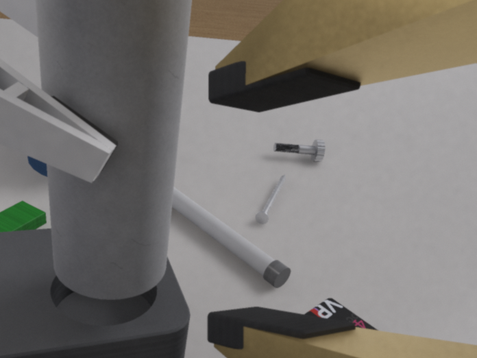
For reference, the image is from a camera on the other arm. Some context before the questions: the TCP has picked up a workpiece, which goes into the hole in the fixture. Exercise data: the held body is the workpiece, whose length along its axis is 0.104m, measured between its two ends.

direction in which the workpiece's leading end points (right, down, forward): [-0.14, 0.78, 0.61]
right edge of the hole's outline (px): (157, 288)
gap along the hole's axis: 14.5 mm
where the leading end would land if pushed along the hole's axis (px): (110, 295)
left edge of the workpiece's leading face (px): (53, 261)
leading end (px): (111, 262)
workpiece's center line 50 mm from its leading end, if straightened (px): (113, 118)
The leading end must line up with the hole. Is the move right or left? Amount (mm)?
left, 1.9 mm
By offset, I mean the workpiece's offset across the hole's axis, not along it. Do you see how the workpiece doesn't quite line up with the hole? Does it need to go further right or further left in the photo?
It needs to go further left.
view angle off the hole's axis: 48°
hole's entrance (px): (104, 288)
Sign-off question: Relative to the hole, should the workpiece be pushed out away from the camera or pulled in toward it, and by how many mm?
Out away from the camera, 3.4 mm
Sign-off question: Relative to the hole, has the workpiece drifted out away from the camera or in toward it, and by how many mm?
In toward the camera, 3.4 mm
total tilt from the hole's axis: 0°
